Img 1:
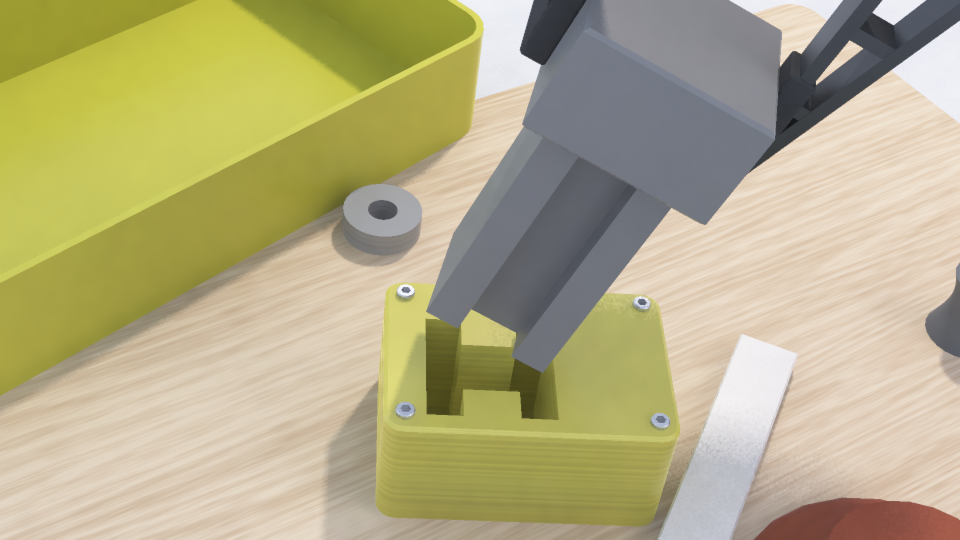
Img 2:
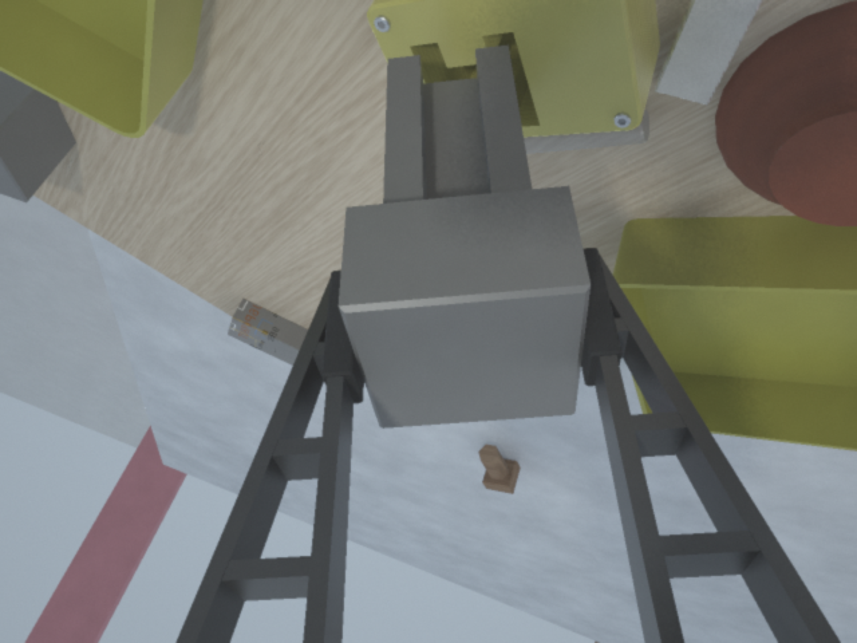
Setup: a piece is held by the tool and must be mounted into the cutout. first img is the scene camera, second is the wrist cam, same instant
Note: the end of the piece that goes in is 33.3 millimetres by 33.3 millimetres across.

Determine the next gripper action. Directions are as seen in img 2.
Tilt the piece's rear end 17 degrees left and 13 degrees farther from the camera, pivoting on its tip. Roll it 14 degrees counterclockwise, as seen from its rear end. Shift the piece 4.5 mm right and 5.9 mm farther from the camera. Then guide it straight in.
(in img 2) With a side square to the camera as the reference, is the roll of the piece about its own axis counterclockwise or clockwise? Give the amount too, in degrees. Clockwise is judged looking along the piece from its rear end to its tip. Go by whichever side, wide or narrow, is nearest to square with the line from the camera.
Counterclockwise, 1 degree
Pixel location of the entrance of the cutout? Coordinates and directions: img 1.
(490, 367)
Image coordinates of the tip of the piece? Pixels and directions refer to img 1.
(496, 301)
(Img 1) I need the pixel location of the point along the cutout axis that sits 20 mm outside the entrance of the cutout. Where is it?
(499, 314)
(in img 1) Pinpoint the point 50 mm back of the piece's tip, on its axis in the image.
(592, 167)
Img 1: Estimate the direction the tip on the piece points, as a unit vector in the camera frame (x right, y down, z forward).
[-0.45, 0.65, 0.61]
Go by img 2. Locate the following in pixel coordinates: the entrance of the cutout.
(476, 86)
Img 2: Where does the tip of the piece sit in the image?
(452, 103)
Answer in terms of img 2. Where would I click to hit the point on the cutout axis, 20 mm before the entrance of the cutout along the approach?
(457, 129)
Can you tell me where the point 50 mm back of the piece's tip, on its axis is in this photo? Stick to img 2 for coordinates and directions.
(460, 223)
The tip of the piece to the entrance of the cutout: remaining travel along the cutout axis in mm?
17.3 mm
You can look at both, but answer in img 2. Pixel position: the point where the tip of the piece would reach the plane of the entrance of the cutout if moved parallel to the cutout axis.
(469, 66)
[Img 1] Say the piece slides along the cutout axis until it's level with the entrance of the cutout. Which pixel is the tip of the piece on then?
(489, 347)
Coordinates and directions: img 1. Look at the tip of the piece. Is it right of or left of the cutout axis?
Left
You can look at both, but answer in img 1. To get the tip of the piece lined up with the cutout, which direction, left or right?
Right
